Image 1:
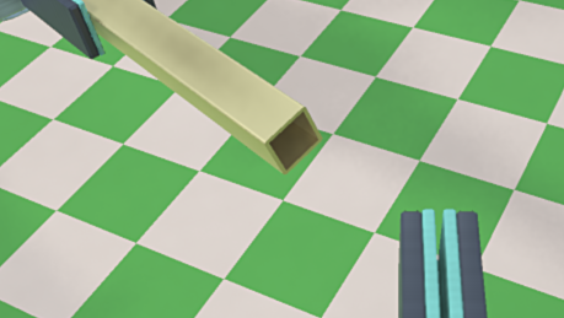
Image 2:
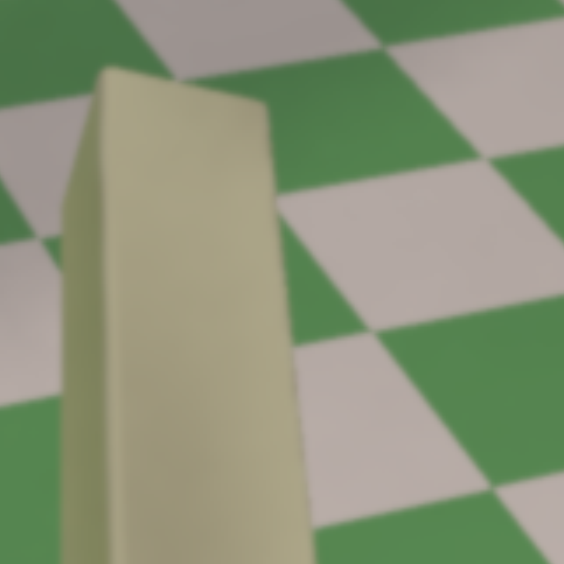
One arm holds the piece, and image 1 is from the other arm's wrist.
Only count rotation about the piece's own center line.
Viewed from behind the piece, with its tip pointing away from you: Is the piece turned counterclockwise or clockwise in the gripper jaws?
clockwise
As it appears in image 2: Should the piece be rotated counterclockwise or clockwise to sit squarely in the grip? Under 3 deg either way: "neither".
counterclockwise
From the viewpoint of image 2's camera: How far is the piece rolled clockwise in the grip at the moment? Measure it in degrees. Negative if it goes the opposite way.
+13
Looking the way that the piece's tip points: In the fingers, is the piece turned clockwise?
yes
